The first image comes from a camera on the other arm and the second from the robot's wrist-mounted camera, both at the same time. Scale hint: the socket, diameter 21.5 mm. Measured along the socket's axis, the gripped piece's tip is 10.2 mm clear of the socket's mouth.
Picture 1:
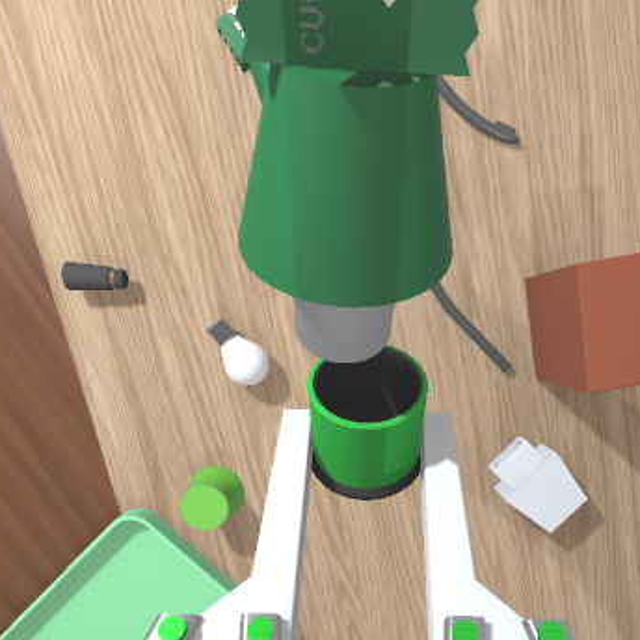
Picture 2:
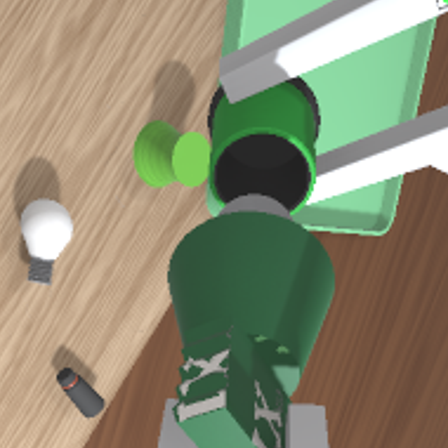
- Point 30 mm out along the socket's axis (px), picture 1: [369, 252]
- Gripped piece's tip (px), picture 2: [254, 229]
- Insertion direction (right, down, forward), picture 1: [-0.02, 0.62, 0.78]
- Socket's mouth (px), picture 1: [367, 381]
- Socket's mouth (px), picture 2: [262, 179]
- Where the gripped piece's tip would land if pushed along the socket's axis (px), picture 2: [256, 201]
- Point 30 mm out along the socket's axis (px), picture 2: [259, 267]
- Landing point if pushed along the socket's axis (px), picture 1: [343, 369]
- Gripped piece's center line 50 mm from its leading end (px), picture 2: [243, 387]
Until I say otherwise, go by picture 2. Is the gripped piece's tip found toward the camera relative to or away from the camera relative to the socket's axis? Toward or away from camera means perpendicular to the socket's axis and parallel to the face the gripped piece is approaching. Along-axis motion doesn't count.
Away
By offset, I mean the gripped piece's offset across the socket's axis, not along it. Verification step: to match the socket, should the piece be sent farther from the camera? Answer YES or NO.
NO
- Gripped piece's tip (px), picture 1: [342, 331]
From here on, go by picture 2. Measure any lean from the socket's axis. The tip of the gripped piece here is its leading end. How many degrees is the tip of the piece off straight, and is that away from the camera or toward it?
3°, away from the camera
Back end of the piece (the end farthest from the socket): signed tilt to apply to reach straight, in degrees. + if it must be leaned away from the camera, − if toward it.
3°
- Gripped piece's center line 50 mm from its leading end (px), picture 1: [356, 24]
